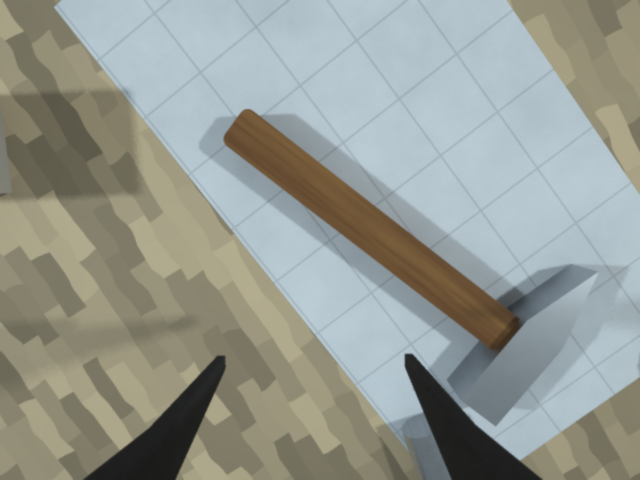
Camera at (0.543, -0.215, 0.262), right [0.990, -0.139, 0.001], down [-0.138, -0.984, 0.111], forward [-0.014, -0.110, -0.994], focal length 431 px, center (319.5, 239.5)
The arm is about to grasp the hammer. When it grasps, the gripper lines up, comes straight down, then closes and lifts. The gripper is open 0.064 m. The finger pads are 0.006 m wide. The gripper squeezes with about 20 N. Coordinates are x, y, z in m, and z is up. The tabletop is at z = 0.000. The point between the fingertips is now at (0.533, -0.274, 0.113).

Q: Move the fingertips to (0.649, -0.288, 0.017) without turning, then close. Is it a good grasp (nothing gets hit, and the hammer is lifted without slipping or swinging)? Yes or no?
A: No

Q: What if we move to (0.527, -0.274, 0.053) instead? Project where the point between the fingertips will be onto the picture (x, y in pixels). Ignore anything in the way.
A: (304, 315)

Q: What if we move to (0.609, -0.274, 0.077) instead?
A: (487, 305)

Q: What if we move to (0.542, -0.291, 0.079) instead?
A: (340, 364)

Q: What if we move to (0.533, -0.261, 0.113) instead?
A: (309, 323)

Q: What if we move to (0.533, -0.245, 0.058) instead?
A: (307, 257)

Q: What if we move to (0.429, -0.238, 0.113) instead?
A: (6, 302)

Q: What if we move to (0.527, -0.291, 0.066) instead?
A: (308, 356)

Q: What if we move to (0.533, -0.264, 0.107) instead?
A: (311, 328)
